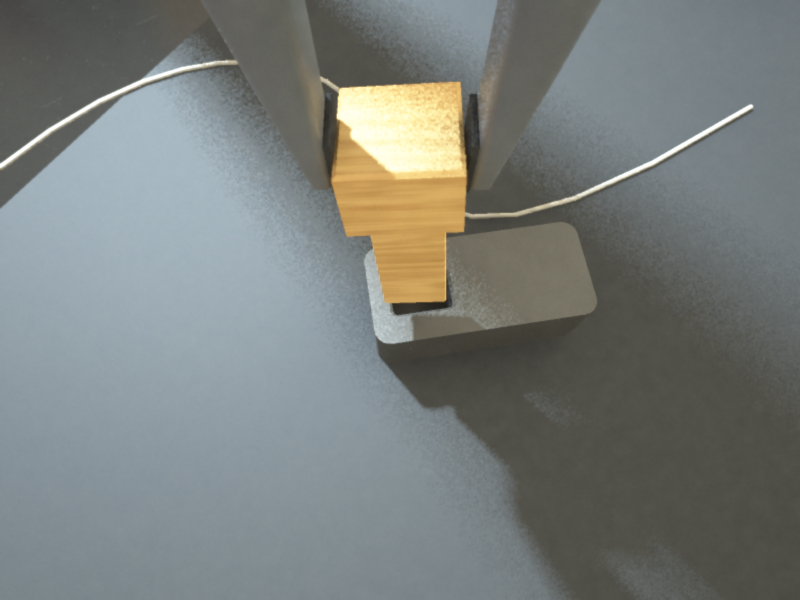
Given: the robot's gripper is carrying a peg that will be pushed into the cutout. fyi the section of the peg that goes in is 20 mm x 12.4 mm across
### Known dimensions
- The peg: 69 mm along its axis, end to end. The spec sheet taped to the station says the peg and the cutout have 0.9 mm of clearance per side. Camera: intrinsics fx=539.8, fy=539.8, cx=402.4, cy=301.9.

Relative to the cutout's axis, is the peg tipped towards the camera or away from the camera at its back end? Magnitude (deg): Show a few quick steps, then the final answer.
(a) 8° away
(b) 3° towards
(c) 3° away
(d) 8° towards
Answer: If it were straight, the peg would be seen about 22° from end-on
It's seen about 30° from end-on
Its back end leans 30 - 22 = 8° away from the camera, so its tip points towards the camera
Answer: a
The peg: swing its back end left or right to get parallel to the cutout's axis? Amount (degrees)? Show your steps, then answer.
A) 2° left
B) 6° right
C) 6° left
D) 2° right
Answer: Tip at (415, 285)
50 mm back along its center line: (404, 185)
If it were straight, that would be at (421, 210)
The difference has a component of 20.2 px left
At about 4.07 px/mm, that's 20.2 / 4.07 = 5.0 mm
Its back end leans asin(5.0 / 50) = 6° that way, so its tip points right
Answer: B
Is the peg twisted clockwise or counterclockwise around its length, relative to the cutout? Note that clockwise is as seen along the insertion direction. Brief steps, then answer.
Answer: Across its tip, its midline runs from (384, 286) to (445, 284)
Matched to the cutout, that would run from (385, 290) to (444, 280)
So it's rolled about 9° clockwise
Answer: clockwise
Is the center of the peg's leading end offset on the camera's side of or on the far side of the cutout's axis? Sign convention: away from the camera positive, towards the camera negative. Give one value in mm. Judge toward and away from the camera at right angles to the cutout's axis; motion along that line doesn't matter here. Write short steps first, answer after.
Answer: Tip at (415, 285), cutout at (420, 292)
Gap along the axis ≈ 17.6 mm
Pushed straight in, it lands at (413, 303)
Its miss has a component of 11.9 px towards the camera
Scale that way ≈ 2.59 px/mm
Offset = 11.9 / 2.59 = 4.6 mm
Answer: -4.6
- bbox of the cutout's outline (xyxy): [388, 270, 453, 315]
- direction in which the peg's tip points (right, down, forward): [0.07, 0.47, 0.88]
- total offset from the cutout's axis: 5.1 mm
